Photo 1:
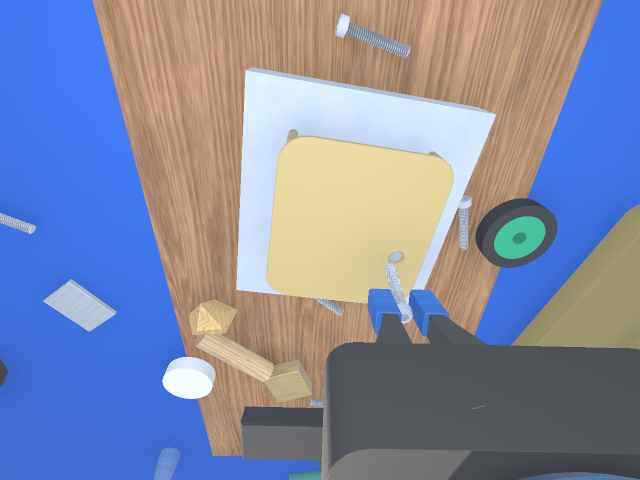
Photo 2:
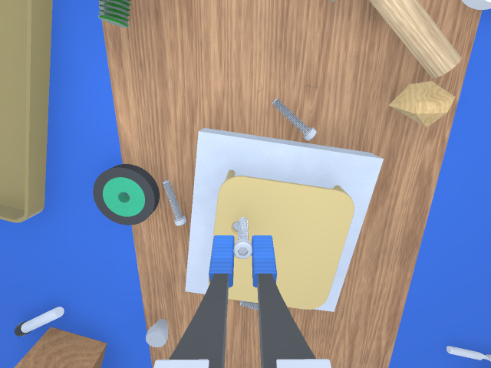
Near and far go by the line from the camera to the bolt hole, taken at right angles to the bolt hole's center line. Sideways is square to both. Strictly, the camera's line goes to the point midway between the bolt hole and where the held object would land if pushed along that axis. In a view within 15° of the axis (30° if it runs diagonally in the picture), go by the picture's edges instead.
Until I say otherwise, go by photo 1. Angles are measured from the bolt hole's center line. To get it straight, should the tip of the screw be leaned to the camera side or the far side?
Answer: Lean it 2.4° to the far side.
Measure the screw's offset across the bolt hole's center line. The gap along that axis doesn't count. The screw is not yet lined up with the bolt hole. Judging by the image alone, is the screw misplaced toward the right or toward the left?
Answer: Toward the left
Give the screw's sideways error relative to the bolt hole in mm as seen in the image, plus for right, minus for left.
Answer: -4.7 mm
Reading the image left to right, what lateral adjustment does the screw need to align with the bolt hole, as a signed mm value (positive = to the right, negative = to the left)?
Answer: +4.7 mm
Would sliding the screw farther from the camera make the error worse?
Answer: Yes
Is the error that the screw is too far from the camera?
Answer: Yes
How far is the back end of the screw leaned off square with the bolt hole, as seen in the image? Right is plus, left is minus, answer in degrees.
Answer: -3.4°
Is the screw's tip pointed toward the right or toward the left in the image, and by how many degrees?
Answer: Toward the right, 3.4°
